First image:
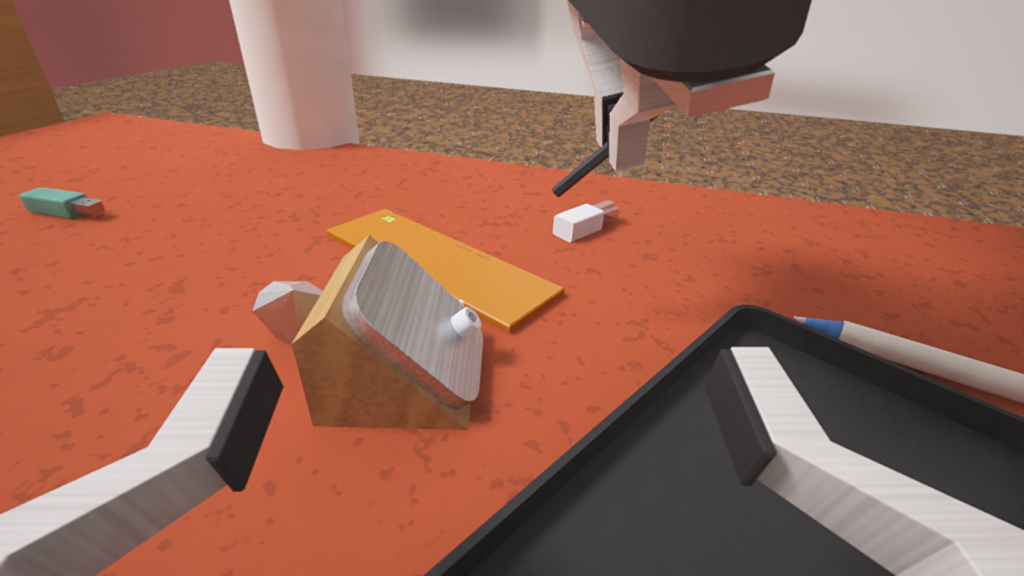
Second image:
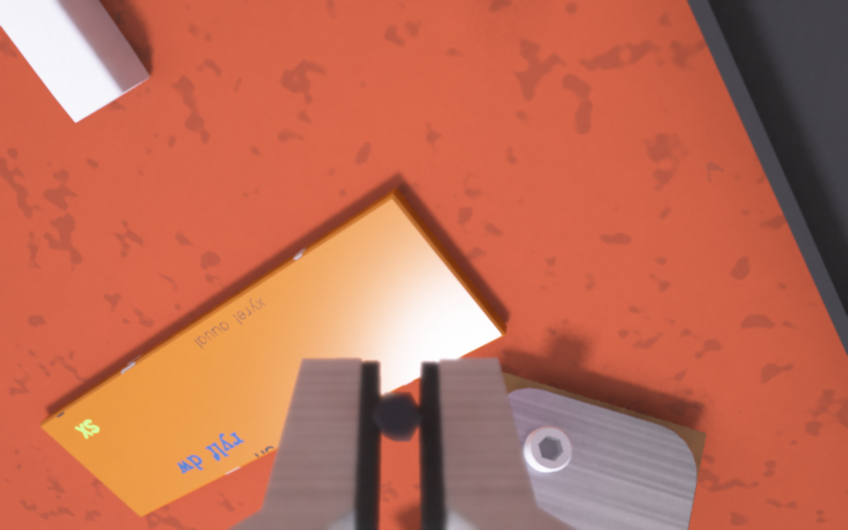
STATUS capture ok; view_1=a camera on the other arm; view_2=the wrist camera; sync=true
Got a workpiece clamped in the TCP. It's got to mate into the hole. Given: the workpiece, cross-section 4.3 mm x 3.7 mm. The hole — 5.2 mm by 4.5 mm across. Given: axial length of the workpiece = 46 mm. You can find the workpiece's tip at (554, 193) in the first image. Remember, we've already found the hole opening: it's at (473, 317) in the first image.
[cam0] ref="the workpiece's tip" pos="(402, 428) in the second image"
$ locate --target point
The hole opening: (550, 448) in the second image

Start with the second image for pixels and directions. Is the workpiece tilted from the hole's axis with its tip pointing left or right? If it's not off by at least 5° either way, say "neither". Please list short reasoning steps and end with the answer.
Tip at (402, 428)
30 mm back along its center line: (399, 420)
If it were straight, that would be at (401, 406)
The difference has a component of 1.7 px left
At about 9.55 px/mm, that's 1.7 / 9.55 = 0.2 mm
Its rear end leans asin(0.2 / 30) = 0° that way
Answer: neither

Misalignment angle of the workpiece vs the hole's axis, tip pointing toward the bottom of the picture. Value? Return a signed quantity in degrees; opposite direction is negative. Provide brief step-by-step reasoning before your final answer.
Tip at (402, 428)
30 mm back along its center line: (399, 420)
If it were straight, that would be at (401, 406)
The difference has a component of 14.0 px toward the bottom of the picture
At about 9.69 px/mm, that's 14.0 / 9.69 = 1.4 mm
Its rear end leans asin(1.4 / 30) = 3° that way, so its tip points toward the top of the picture
Answer: -3

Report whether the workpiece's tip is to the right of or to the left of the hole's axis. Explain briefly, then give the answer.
Tip at (402, 428), hole at (550, 448)
Gap along the axis ≈ 44.1 mm
Pushed straight in, it lands at (402, 444)
Its miss has a component of 147.9 px left
Scale that way ≈ 5.02 px/mm
Offset = 147.9 / 5.02 = 29.5 mm
Answer: left

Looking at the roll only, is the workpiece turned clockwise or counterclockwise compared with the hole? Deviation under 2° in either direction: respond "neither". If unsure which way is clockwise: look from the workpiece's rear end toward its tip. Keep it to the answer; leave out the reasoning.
counterclockwise

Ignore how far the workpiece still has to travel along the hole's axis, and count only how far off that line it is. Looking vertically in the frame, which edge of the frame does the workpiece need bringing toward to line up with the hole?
The bottom edge

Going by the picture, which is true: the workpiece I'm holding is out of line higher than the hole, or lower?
higher
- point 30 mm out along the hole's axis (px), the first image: (541, 269)
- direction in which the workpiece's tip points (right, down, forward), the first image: [-0.74, 0.57, 0.37]
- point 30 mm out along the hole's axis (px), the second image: (585, 438)
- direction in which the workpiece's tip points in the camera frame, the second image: [-0.02, 0.23, 0.97]
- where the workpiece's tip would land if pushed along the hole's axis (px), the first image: (464, 262)

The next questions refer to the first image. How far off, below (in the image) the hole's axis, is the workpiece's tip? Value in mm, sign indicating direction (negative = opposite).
-18.3

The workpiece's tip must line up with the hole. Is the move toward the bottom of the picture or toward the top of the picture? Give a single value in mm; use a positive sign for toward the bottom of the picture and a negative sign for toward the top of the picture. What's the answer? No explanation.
18.3

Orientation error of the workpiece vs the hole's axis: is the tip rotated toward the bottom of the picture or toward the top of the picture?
down
